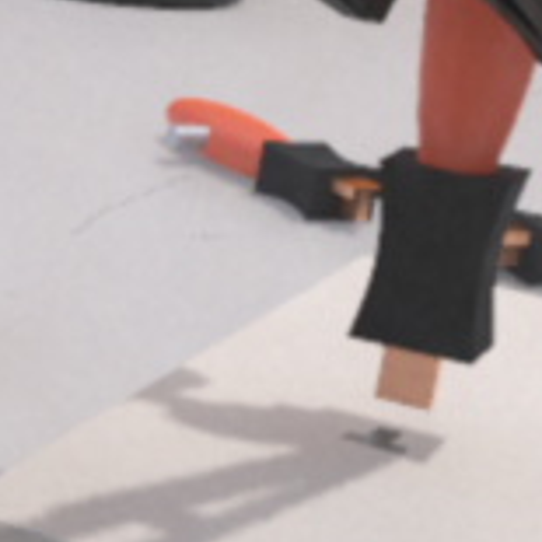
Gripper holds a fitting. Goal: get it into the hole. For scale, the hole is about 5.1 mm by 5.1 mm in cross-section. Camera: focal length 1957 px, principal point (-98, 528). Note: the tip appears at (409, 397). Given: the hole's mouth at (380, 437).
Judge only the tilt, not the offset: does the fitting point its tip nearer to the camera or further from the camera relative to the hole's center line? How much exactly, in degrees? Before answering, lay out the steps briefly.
If it were straight, the fitting would be seen about 72° from end-on
It's seen about 72° from end-on
Its upper end leans 72 - 72 = 0°
So: 0 degrees
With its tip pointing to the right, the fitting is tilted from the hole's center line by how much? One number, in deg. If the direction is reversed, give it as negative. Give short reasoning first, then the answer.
Tip at (409, 397)
20 mm back along its center line: (459, 147)
If it were straight, that would be at (463, 148)
The difference has a component of 4.2 px to the left
At about 13.72 px/mm, that's 4.2 / 13.72 = 0.3 mm
Its upper end leans asin(0.3 / 20) = 1° that way, so its tip points to the right
So: 1
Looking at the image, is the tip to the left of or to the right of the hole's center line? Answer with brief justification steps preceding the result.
Tip at (409, 397), hole at (380, 437)
Gap along the axis ≈ 3.4 mm
Pushed straight in, it lands at (400, 437)
Its miss has a component of 19.6 px to the right
Scale that way ≈ 12.9 px/mm
Offset = 19.6 / 12.9 = 1.5 mm
So: right
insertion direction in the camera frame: [-0.10, 0.91, 0.40]
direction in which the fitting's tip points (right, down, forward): [-0.09, 0.91, 0.40]
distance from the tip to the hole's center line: 1.9 mm
